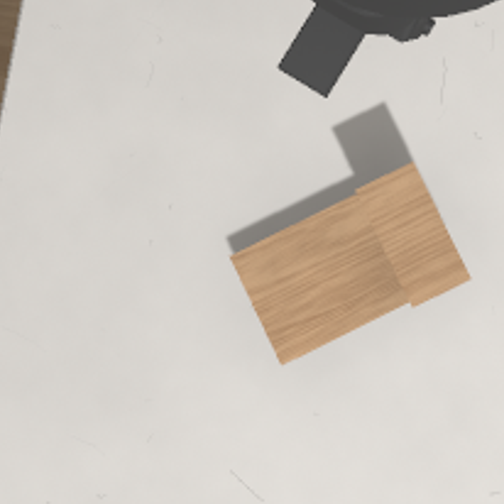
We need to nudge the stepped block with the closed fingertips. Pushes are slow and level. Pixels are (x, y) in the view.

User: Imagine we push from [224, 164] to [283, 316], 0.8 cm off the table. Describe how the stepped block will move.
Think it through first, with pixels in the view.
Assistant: In the view, it goes mostly down.
The center of mass is at [375, 251].
The push's line passes left of the center of mass.
Pushing down, left of the center of mass, turns it counterclockwise.
Answer: It slides, and turns counterclockwise by about 40° (seen from above).
